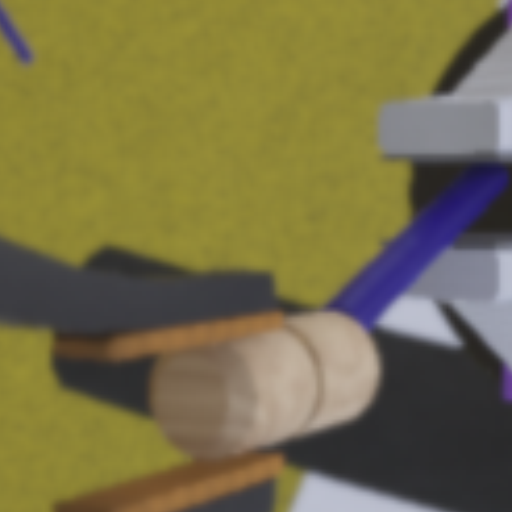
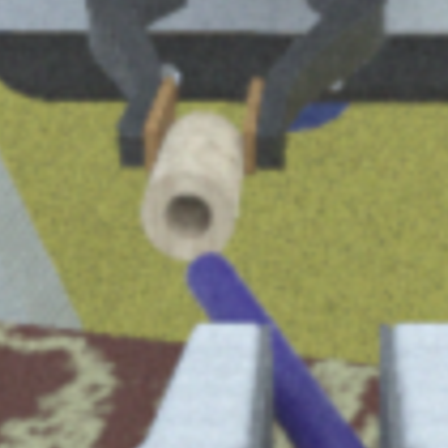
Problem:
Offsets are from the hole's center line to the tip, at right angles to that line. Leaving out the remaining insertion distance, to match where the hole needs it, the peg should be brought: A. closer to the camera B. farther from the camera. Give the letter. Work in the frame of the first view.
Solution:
A

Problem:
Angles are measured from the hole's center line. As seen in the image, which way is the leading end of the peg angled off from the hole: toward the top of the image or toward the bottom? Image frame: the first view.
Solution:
bottom

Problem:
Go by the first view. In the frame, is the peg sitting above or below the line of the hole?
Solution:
Above
